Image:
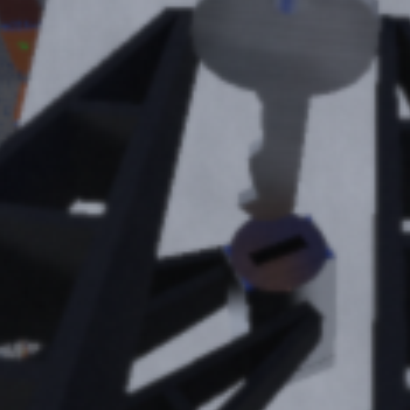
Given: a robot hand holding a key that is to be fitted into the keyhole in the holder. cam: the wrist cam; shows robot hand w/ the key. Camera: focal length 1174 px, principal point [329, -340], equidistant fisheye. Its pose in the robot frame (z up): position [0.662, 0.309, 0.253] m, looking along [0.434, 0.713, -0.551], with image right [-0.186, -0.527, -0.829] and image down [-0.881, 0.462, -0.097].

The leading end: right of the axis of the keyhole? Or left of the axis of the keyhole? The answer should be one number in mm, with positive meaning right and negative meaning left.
-1.6
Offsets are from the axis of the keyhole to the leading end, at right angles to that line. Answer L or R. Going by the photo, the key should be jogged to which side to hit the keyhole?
R
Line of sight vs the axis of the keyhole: 33°
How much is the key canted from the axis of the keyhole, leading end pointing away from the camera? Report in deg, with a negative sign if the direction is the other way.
3
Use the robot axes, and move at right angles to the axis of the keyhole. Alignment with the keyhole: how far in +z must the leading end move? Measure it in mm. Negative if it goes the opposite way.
0.0
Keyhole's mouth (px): [278, 250]
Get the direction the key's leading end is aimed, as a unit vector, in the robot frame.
[-0.52, 0.81, -0.28]
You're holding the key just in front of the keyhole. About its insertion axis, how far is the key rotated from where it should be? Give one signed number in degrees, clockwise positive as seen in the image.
+29°
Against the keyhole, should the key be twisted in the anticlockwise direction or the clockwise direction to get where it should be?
anticlockwise
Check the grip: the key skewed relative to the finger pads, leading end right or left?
Left
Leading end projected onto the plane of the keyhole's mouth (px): [266, 230]
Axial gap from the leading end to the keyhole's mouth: 4.2 mm
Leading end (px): [264, 214]
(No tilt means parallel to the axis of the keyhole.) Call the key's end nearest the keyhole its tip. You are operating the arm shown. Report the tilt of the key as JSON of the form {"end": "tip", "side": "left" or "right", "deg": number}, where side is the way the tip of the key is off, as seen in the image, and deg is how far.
{"end": "tip", "side": "left", "deg": 5}
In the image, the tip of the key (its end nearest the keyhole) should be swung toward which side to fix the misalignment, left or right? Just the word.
right
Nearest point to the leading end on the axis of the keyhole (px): [277, 234]
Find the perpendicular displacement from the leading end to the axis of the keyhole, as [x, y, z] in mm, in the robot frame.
[-3.2, -2.4, 0.0]
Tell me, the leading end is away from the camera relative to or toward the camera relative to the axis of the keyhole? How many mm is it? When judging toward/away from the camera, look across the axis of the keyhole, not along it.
Away, 3.7 mm
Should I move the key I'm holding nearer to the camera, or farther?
I should move it nearer.
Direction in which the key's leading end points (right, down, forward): [-0.10, 0.86, 0.51]
